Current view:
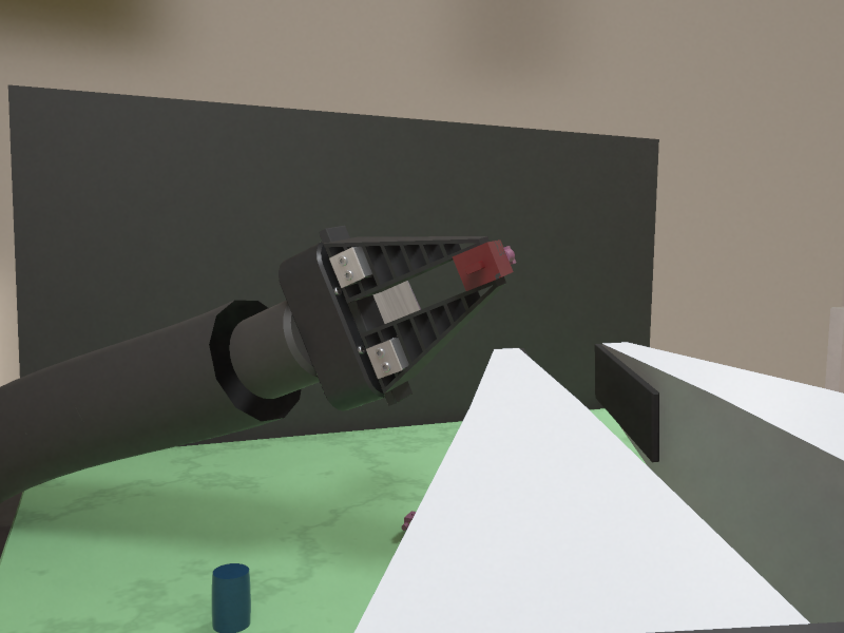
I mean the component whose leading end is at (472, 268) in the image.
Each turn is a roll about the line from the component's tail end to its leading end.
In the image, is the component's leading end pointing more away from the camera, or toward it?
Toward

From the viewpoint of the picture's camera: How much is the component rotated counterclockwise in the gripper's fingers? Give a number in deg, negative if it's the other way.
0
